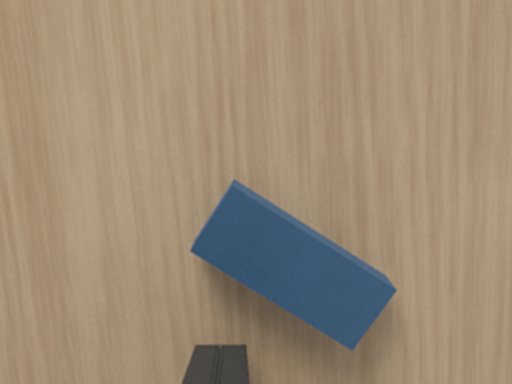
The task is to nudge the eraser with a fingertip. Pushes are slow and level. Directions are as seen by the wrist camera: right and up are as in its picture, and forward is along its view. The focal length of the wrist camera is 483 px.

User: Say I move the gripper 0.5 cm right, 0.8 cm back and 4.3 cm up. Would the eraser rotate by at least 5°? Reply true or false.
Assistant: true
